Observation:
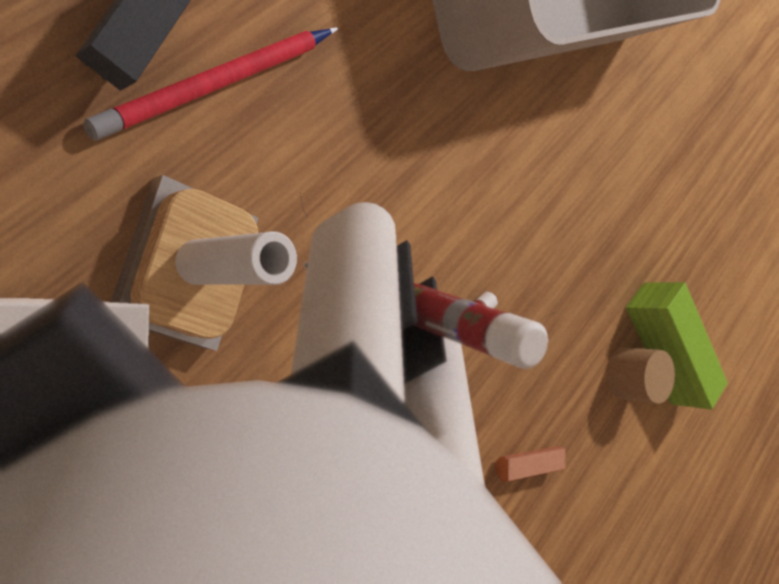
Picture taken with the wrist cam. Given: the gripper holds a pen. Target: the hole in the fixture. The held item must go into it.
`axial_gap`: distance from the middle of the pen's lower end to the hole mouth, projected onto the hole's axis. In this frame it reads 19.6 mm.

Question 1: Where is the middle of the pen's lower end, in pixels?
(304, 264)

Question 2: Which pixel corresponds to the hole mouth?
(274, 258)

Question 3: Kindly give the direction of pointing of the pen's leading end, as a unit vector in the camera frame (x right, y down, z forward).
[-0.54, -0.19, 0.82]

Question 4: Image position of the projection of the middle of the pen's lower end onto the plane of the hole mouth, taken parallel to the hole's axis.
(267, 265)

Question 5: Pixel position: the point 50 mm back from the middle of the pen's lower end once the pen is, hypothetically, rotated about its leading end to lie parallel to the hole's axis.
(427, 259)

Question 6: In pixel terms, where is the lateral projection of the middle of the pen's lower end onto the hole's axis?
(311, 256)

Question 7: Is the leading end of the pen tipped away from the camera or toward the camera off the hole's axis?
away

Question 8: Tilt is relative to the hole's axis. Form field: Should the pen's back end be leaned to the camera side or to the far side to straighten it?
The back end should be leaned 6° to the far side.

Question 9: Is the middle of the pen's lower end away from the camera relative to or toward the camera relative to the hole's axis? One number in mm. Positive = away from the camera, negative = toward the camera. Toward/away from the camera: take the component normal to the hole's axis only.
-2

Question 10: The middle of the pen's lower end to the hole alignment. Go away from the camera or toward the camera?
away

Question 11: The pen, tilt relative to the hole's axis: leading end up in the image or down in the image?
up

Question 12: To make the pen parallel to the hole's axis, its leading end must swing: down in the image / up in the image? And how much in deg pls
down, 10 deg
